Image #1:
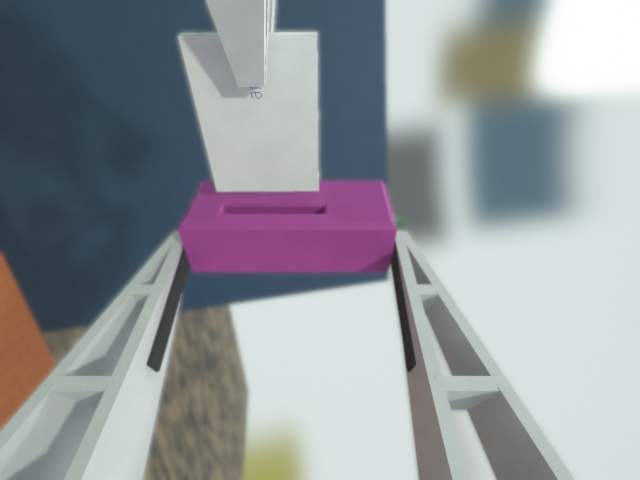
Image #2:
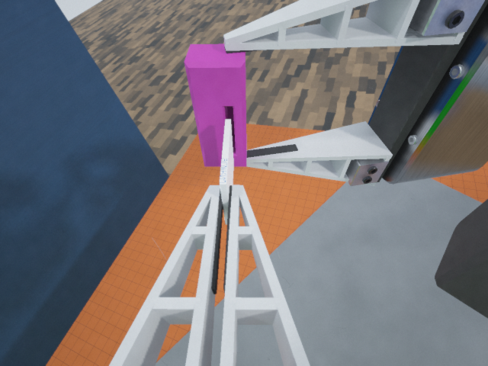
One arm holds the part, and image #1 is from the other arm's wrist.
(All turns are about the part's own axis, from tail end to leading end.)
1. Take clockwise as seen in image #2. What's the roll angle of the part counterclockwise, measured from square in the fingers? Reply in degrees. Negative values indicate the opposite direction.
0.0
